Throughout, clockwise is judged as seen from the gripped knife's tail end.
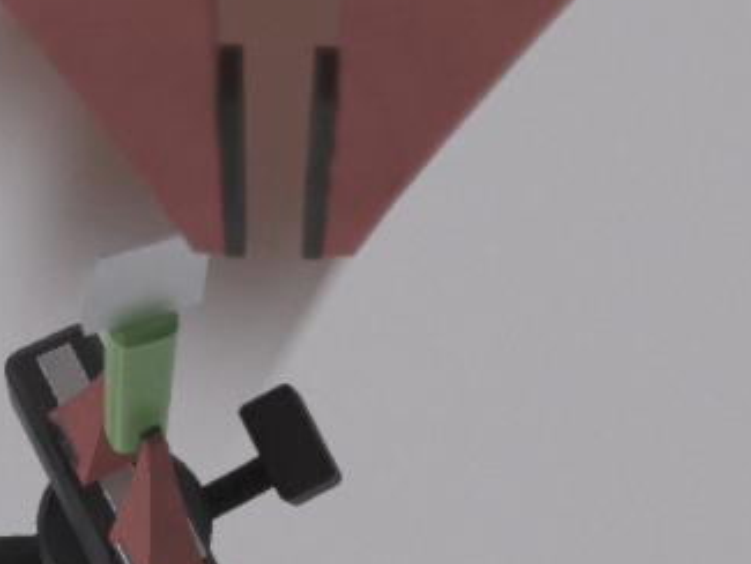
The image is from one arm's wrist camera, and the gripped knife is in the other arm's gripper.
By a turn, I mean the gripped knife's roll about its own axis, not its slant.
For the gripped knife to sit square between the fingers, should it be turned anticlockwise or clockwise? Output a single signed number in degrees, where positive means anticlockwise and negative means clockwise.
-9
